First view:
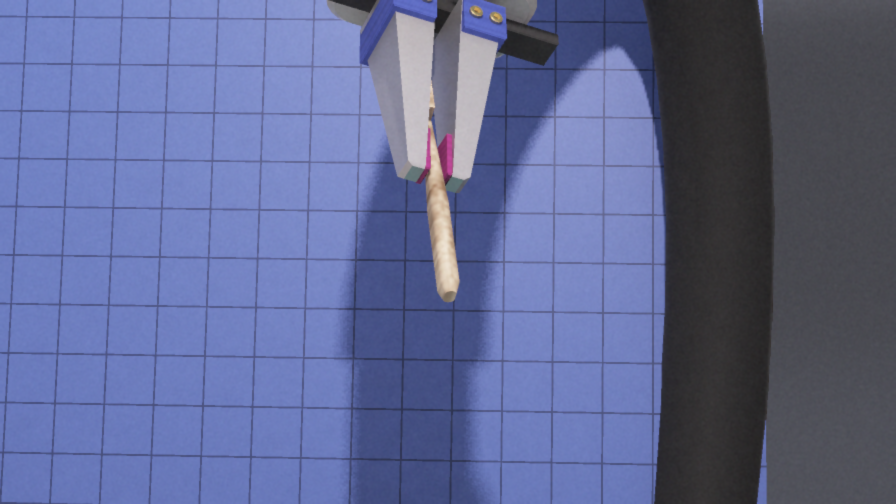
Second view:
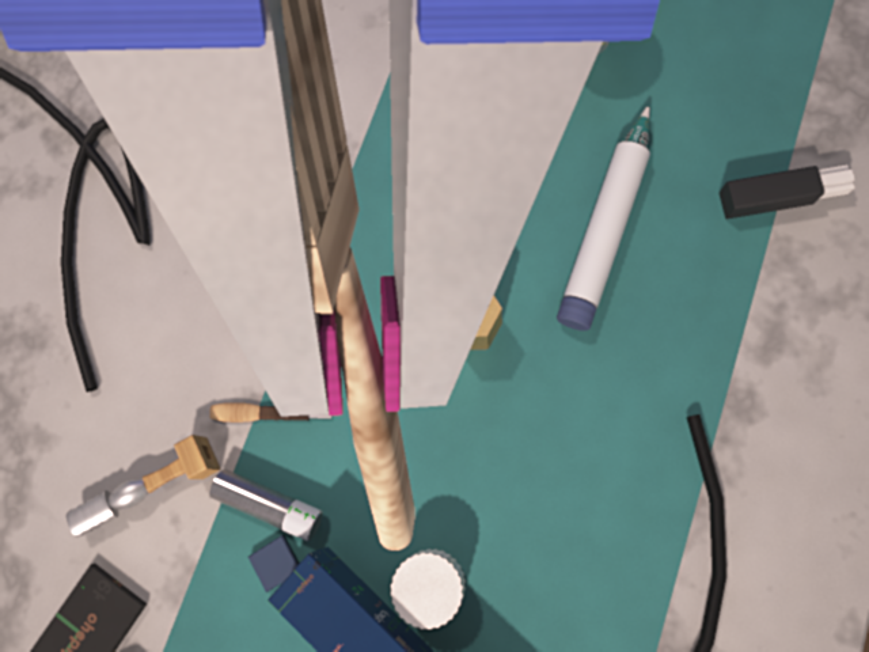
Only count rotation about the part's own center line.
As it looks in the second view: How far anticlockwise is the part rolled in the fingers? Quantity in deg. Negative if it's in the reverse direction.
-12.0

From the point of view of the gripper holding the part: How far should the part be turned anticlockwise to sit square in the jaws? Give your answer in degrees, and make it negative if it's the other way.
12.0

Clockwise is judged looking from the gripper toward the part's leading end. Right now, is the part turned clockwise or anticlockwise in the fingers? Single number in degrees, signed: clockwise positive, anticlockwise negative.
12.0

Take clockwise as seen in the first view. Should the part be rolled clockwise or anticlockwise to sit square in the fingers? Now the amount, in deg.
Clockwise, 12.0 degrees
